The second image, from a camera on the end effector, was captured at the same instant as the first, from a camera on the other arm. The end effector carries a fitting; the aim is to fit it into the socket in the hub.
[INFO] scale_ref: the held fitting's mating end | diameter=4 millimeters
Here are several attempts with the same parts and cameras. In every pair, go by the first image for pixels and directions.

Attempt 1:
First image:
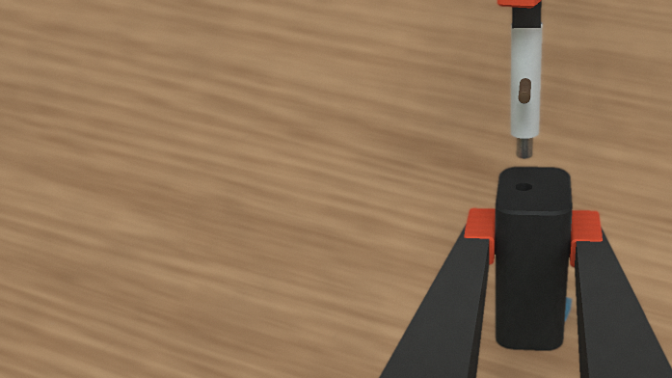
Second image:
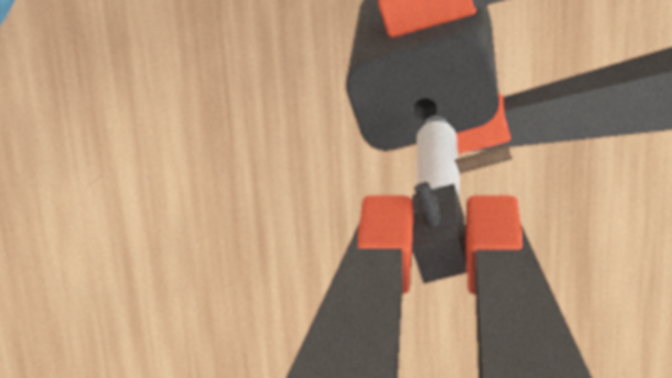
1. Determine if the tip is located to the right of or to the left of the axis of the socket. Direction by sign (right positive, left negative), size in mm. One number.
0
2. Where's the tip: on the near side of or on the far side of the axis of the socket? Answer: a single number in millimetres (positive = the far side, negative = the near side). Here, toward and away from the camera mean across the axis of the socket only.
-2
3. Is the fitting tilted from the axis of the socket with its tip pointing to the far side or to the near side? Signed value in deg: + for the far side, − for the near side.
+1.0
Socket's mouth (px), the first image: [523, 186]

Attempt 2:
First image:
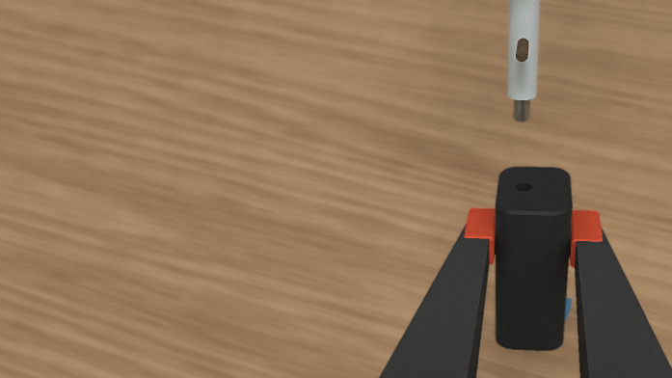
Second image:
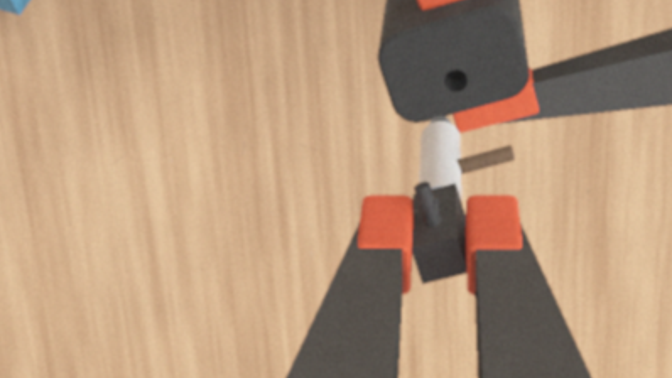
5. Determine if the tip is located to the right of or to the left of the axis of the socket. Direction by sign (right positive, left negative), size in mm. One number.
-1
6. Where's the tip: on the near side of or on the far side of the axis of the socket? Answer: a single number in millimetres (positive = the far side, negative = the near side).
+3
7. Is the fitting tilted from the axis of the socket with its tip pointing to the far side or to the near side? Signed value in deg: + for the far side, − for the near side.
+0.5
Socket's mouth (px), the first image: [523, 186]

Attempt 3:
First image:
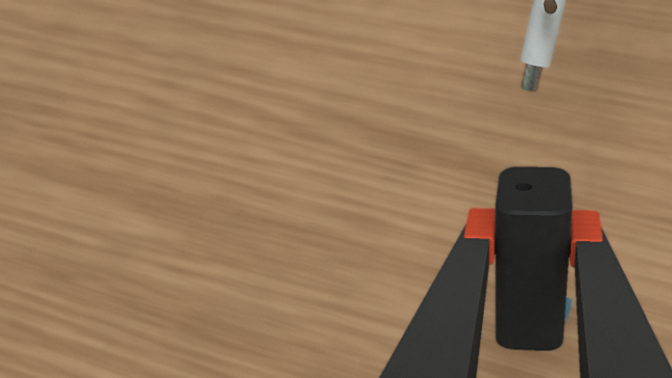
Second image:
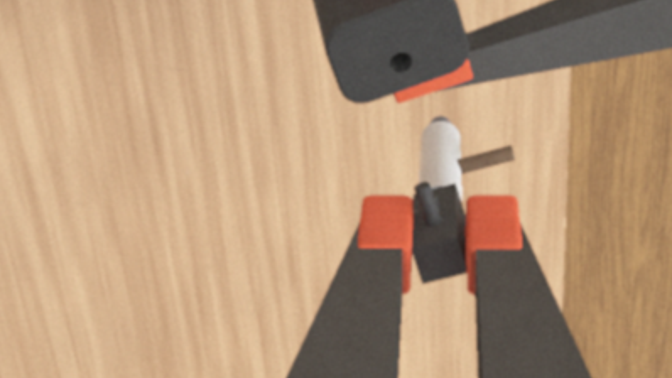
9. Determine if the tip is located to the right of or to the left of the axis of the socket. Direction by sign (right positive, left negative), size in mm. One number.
+1
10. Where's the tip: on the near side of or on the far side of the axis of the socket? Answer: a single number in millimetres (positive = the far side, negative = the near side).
-3
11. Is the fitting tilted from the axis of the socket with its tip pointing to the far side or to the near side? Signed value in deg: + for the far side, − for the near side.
-8.3
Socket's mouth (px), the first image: [523, 186]

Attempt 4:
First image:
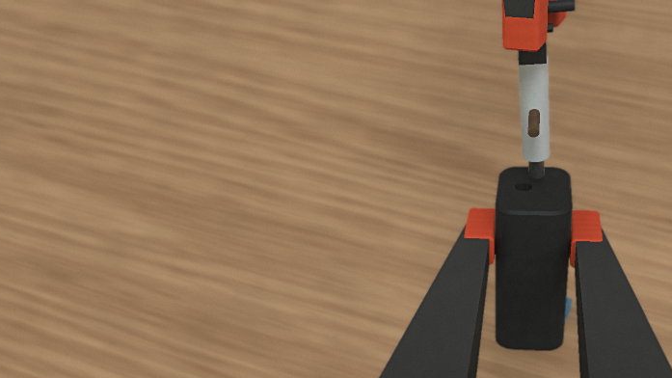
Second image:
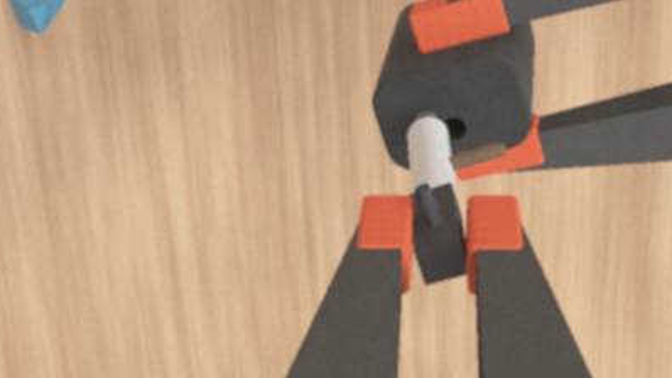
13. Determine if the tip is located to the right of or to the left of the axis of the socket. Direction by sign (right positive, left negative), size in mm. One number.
+3
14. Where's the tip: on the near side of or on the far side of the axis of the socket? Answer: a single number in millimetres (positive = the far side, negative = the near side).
+4
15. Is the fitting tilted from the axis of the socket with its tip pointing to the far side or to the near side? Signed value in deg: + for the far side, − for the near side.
+7.1
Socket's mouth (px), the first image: [523, 186]

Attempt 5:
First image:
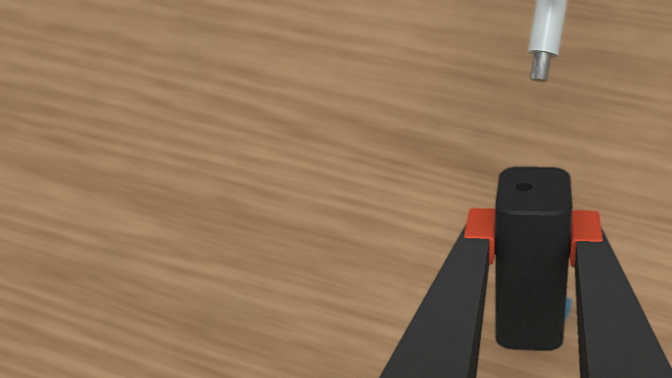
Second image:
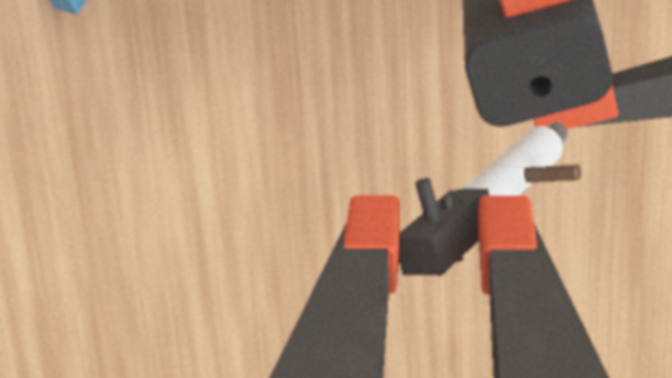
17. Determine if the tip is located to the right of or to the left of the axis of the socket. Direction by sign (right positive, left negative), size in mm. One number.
+3
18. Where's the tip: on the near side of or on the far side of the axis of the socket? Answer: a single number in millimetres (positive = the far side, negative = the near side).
-2
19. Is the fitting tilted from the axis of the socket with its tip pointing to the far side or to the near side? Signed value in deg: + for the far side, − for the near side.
-27.6
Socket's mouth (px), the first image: [523, 186]
